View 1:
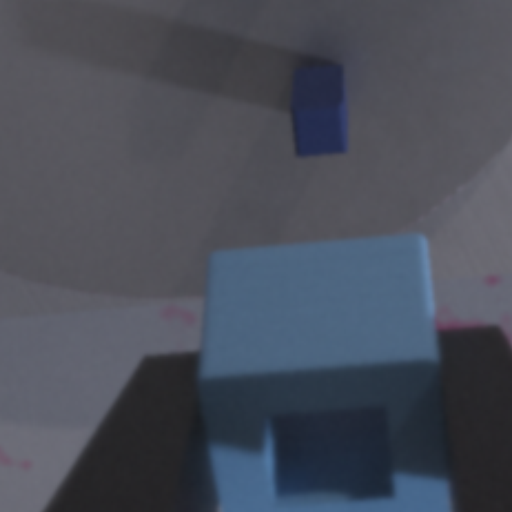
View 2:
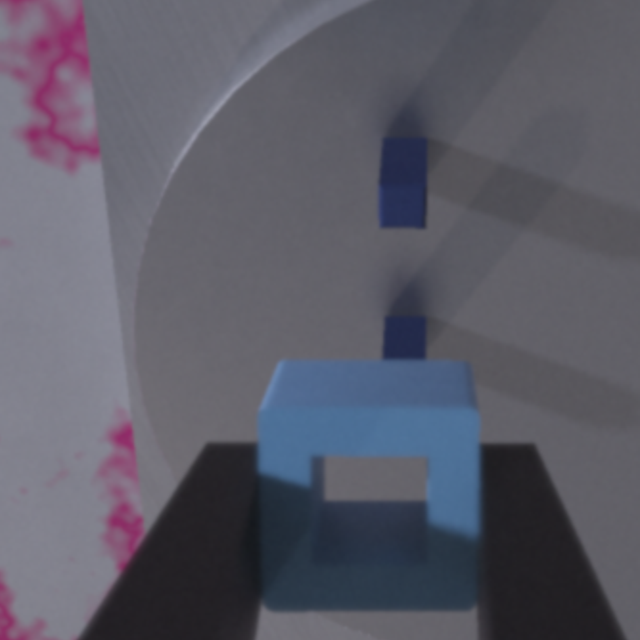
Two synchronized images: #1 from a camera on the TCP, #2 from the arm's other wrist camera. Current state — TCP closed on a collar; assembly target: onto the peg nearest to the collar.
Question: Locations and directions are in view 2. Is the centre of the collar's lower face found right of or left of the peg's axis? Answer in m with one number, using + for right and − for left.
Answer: -0.0017
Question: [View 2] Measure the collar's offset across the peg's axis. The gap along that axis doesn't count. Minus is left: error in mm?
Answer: -1.7 mm
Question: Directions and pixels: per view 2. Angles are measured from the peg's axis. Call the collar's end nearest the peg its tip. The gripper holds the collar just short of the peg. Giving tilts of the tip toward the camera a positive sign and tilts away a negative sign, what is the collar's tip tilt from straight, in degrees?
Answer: -15°
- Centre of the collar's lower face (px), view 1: (326, 327)
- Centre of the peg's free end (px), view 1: (319, 130)
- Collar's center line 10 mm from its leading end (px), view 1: (327, 390)
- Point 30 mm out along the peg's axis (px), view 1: (316, 198)
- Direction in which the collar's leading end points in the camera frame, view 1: [-0.01, -0.62, 0.78]
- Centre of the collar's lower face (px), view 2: (375, 452)
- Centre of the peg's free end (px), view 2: (402, 207)
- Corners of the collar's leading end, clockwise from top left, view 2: (277, 358), (472, 360), (470, 541), (281, 541)
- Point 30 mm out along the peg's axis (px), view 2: (398, 290)
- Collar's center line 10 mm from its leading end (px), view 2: (372, 480)
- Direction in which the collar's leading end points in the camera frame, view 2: [-0.05, -0.26, 0.96]
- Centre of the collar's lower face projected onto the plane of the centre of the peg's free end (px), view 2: (392, 208)
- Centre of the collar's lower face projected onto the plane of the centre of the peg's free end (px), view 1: (330, 129)
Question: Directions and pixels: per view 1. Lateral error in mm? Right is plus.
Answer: 1.7 mm
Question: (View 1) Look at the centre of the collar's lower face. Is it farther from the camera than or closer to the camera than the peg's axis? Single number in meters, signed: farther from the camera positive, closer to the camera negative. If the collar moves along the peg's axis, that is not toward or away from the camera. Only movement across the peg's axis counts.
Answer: -0.0003
